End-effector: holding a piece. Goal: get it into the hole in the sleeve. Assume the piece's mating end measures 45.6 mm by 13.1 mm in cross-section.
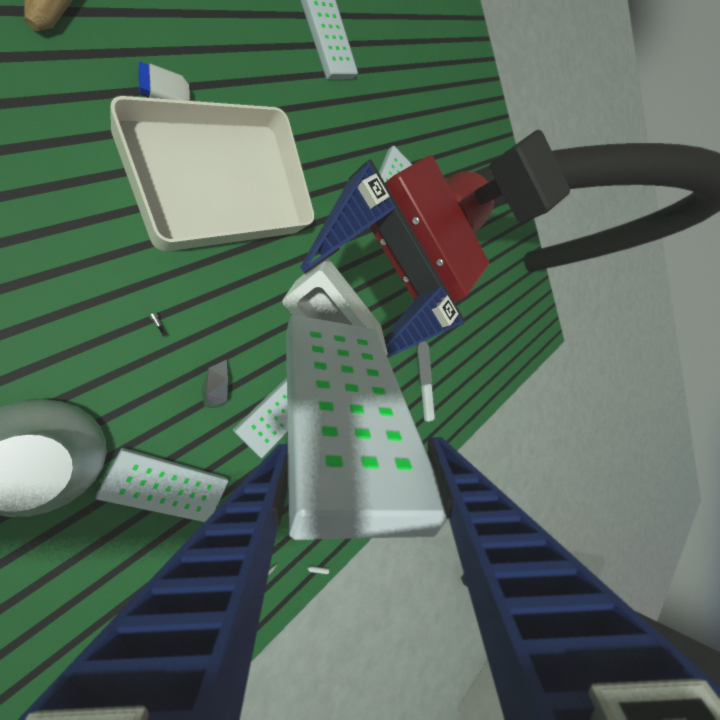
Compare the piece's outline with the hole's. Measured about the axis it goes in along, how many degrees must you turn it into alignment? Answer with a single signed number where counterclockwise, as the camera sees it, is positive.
-36.8 degrees
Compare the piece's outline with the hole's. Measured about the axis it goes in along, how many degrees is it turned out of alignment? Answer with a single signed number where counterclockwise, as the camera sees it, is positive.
+36.8 degrees
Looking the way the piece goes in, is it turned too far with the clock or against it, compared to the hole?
Against it
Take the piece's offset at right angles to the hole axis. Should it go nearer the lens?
No
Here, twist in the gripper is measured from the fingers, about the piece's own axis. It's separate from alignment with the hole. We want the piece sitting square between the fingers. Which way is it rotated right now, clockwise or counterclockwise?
Right now it's rotated clockwise, by 18.7°.
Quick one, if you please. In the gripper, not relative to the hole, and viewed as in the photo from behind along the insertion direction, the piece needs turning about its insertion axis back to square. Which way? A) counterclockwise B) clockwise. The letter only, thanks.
A
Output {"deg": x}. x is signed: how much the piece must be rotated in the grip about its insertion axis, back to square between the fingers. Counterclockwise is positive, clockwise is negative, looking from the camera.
{"deg": 18.7}
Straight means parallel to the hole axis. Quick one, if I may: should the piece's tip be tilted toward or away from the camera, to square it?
Away
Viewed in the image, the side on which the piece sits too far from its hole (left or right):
Left
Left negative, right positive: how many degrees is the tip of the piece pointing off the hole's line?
-10.5°
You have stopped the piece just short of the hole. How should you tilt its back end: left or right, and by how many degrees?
Left, 10.5°
